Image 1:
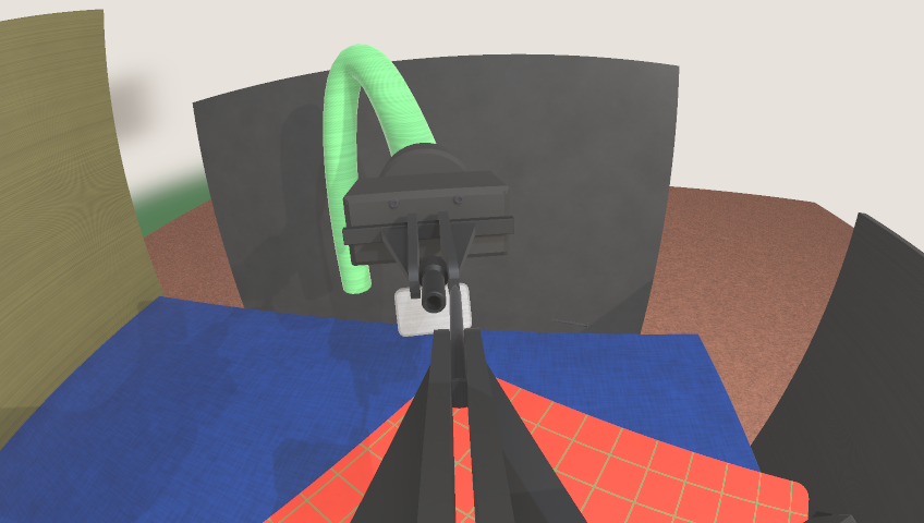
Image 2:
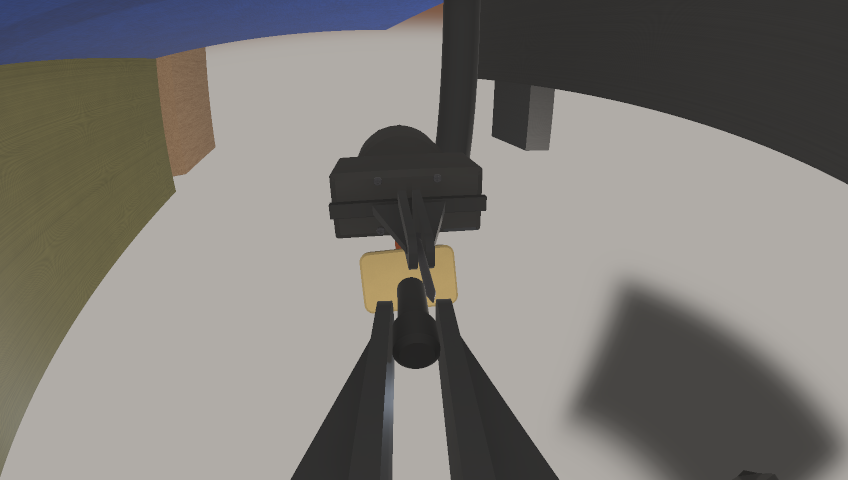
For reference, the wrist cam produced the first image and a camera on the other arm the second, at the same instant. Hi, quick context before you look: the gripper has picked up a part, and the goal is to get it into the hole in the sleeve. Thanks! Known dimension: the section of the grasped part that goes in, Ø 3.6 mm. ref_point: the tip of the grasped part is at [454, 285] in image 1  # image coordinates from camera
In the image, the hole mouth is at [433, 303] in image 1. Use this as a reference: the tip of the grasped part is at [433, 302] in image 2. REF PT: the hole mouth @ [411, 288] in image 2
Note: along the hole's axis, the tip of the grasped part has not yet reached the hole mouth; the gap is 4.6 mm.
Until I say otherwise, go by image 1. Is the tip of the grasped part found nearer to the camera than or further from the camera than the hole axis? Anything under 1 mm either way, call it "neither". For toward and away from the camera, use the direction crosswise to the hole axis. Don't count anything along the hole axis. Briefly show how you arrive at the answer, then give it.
Tip at [454, 285], hole at [433, 303]
Gap along the axis ≈ 4.6 mm
Pushed straight in, it lands at [454, 279]
Its miss has a component of 22.4 px nearer to the camera
Scale that way ≈ 2.65 px/mm
Offset = 22.4 / 2.65 = 8.5 mm
Final answer: Nearer
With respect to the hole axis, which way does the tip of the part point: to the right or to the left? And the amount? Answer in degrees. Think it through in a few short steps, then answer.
Tip at [454, 285]
50 mm back along its center line: [459, 394]
If it were straight, that would be at [470, 392]
The difference has a component of 10.5 px to the left
At about 4.83 px/mm, that's 10.5 / 4.83 = 2.2 mm
Its rear end leans asin(2.2 / 50) = 3° that way, so its tip points to the right
Final answer: Right, 3 degrees
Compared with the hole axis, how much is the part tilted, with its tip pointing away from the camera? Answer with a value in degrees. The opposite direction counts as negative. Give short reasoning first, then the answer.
If it were straight, the part would be seen about 27° from end-on
It's seen about 27° from end-on
Its rear end leans 27 - 27 = 0°
Final answer: 0
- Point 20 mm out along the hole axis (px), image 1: [434, 336]
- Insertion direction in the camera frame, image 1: [-0.08, -0.39, 0.92]
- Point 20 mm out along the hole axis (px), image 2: [408, 259]
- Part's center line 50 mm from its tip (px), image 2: [417, 240]
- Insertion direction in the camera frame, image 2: [0.08, 0.40, -0.91]
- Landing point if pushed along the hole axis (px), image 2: [434, 310]
